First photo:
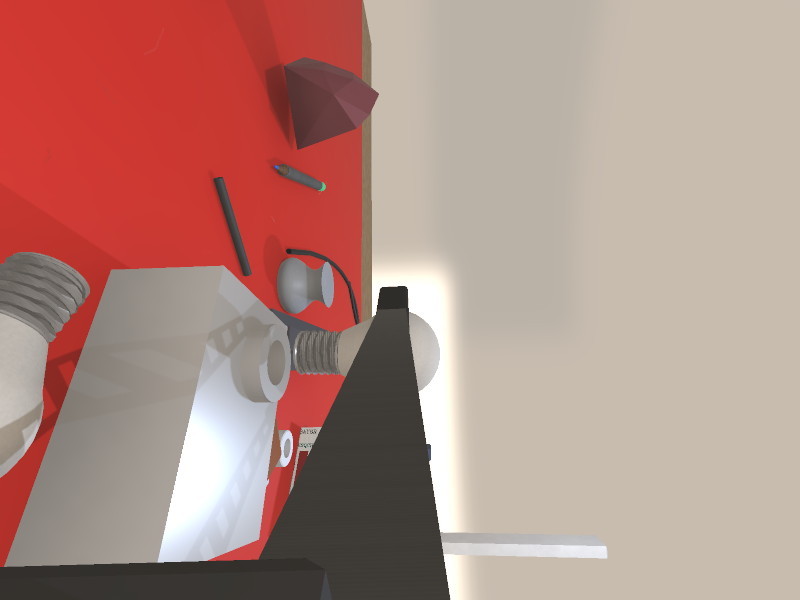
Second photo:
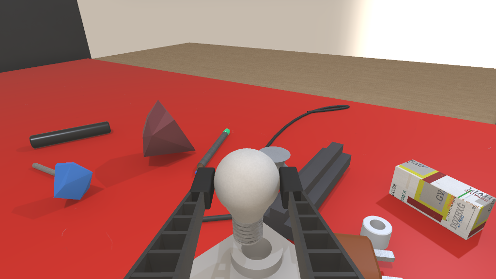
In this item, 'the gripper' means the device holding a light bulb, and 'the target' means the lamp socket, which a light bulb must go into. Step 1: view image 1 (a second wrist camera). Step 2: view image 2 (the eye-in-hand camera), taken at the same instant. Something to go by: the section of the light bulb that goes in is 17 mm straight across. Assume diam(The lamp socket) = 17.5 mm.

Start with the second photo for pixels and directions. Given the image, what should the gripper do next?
Tilt the light bulb's rear end 3° away from the camera, pivoting on its leading end. Shift the light bulb 5 mm right. Then slide it straight in.
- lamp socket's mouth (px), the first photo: (276, 362)
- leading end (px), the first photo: (301, 352)
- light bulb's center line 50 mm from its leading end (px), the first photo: (431, 353)
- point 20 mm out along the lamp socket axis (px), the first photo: (326, 361)
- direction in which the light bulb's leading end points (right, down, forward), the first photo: [-0.99, 0.01, 0.13]
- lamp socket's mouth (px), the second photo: (256, 247)
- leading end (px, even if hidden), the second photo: (247, 234)
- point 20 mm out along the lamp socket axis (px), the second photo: (256, 220)
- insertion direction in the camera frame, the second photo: [0.01, 0.90, 0.44]
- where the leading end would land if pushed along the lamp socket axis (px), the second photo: (248, 248)
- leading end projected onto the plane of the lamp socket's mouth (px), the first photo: (274, 352)
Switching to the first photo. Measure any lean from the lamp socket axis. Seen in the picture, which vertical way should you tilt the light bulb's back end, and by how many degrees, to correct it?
Up, 2°
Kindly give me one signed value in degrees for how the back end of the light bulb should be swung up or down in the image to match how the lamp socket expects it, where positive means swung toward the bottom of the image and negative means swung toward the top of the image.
-2°
